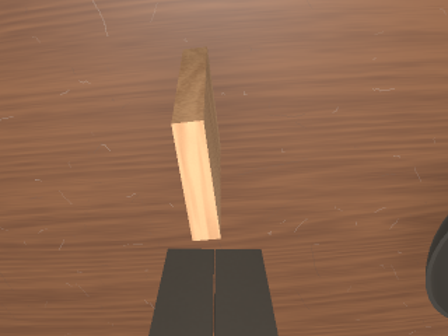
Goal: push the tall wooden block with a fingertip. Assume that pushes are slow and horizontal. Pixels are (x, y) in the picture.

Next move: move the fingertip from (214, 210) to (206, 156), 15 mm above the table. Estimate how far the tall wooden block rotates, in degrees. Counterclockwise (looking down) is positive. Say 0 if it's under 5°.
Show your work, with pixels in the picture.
In the picture, it goes mostly up.
The center of mass is at (200, 136). Projected to the push's height, it's at (201, 112).
The push's line passes through the center of mass.
Pushing up, through the center of mass, slides it with almost no turn.
Answer: 0
